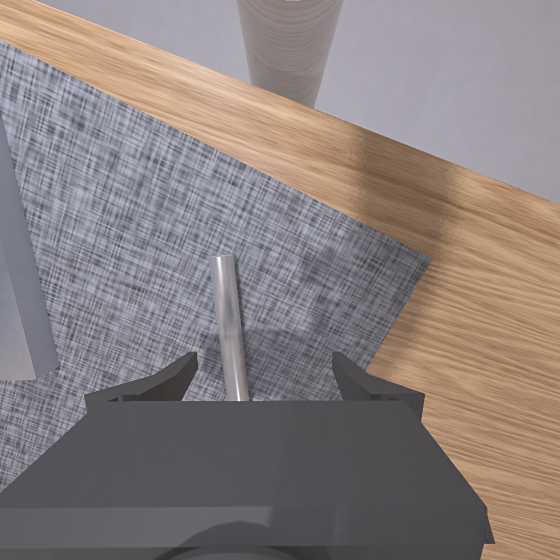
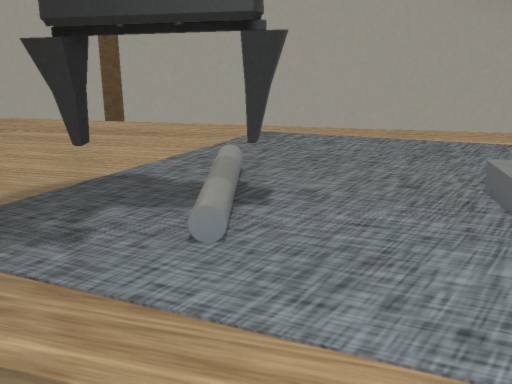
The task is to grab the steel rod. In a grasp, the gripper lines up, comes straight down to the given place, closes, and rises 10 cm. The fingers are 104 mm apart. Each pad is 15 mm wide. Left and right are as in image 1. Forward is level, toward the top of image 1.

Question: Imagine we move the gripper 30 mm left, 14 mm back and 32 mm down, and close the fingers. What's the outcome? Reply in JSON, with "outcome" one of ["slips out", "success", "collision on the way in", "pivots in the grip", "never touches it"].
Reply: {"outcome": "success"}

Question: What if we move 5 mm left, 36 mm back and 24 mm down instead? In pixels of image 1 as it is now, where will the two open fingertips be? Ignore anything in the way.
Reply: [204, 381] and [318, 381]
